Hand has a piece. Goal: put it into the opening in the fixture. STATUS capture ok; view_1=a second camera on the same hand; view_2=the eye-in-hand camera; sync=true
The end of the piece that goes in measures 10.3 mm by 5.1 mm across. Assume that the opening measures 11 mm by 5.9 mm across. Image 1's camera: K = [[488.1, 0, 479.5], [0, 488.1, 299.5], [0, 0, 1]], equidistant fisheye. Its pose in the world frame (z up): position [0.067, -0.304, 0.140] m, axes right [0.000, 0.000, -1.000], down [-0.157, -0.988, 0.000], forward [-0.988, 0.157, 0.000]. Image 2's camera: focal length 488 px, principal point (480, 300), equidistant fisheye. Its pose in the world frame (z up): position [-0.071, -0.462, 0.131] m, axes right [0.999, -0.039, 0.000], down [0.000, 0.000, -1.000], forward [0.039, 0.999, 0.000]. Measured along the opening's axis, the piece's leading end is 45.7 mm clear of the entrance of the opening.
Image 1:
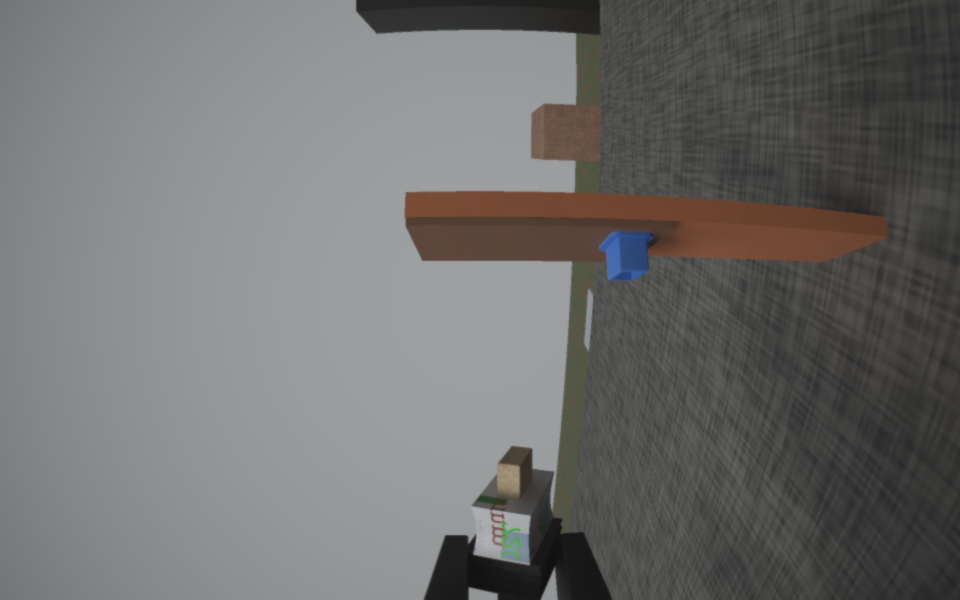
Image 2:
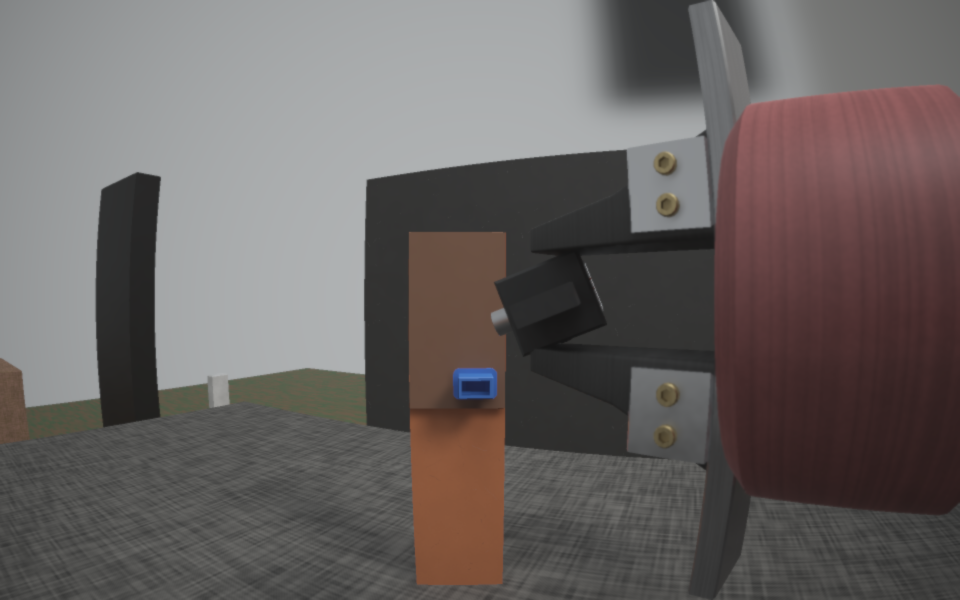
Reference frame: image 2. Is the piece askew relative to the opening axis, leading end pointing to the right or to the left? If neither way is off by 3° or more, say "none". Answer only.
Right
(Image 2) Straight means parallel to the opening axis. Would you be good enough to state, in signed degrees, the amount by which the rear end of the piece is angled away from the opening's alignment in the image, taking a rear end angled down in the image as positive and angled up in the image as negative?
+2°
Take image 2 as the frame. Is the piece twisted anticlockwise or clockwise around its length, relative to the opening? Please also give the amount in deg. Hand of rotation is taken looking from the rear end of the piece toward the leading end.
Anticlockwise, 22°
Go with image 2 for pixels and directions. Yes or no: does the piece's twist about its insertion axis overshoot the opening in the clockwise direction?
No
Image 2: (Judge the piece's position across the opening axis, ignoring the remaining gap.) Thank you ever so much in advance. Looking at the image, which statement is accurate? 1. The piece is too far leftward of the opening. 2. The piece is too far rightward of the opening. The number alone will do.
2
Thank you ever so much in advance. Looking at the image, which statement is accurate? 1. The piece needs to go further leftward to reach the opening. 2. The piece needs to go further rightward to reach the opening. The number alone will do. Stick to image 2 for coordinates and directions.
1
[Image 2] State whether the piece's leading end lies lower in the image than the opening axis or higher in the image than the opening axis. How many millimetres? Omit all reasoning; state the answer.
Higher, 34.3 mm
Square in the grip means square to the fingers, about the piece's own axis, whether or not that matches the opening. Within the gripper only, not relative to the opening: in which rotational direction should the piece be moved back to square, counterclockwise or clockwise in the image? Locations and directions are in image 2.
Clockwise
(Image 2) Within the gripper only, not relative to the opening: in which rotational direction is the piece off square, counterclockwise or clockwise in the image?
Counterclockwise
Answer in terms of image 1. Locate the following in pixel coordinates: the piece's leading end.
(515, 455)
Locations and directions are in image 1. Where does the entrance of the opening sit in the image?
(627, 276)
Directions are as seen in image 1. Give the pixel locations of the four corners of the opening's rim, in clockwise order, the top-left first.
(612, 279), (623, 271), (643, 272), (631, 279)
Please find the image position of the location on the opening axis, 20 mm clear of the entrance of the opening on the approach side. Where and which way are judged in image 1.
(630, 346)
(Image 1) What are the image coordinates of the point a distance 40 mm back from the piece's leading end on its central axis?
(515, 590)
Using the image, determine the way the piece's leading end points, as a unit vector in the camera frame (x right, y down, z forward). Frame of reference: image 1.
[-0.03, -0.99, -0.12]
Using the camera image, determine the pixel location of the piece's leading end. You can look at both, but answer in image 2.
(560, 299)
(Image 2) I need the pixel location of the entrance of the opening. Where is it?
(475, 388)
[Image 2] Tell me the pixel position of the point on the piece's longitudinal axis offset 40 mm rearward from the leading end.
(546, 304)
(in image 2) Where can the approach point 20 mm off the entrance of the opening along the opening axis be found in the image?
(477, 398)
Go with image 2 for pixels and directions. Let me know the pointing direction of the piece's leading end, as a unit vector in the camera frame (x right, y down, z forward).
[0.24, -0.03, 0.97]
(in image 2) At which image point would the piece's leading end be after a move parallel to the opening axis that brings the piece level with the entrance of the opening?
(536, 299)
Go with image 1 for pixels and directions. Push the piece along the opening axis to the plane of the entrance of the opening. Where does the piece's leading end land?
(514, 254)
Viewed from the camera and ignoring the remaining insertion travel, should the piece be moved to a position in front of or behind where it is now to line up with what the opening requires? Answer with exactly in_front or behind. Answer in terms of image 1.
behind
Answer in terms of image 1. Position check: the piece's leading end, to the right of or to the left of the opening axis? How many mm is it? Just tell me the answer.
Left, 28.8 mm
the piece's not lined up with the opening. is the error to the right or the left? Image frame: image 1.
to the left
